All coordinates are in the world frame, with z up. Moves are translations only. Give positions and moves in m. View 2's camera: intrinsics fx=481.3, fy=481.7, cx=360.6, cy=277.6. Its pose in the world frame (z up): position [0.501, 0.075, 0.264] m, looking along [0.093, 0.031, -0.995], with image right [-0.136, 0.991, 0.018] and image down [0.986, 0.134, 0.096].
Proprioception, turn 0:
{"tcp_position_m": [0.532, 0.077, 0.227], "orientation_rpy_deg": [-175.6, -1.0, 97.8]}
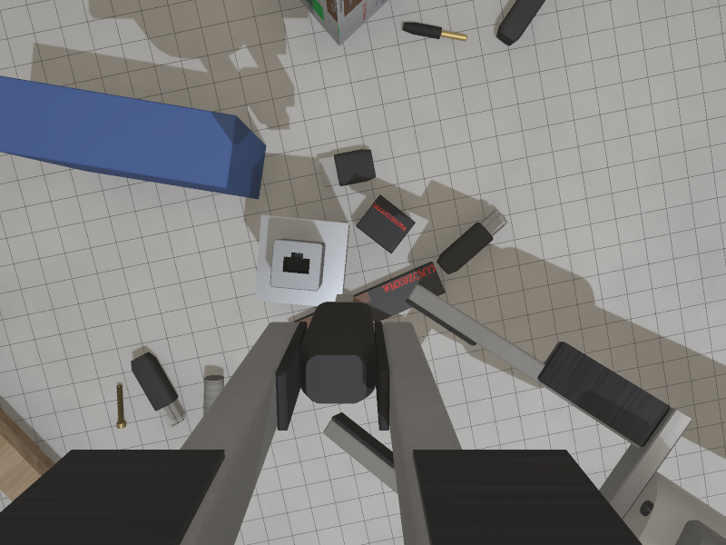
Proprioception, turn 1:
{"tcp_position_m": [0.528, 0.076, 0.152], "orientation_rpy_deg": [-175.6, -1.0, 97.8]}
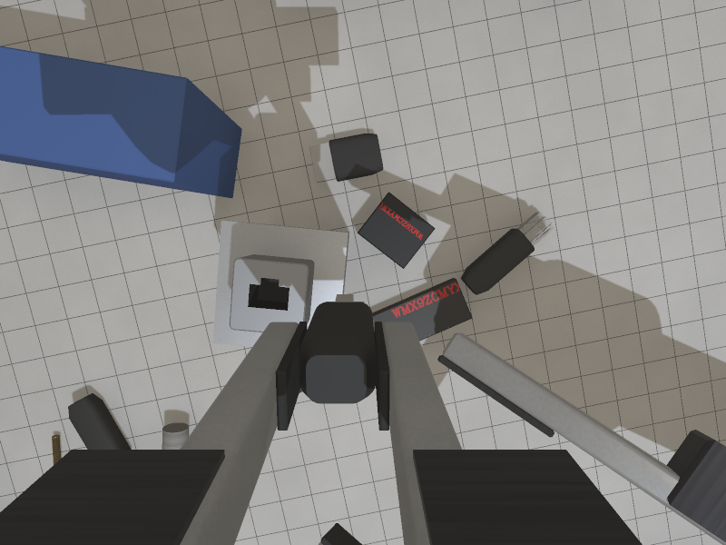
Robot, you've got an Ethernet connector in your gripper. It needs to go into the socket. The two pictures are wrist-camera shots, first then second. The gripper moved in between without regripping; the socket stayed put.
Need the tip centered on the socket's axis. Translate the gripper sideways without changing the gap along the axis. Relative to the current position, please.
[-0.001, -0.023, 0.000]
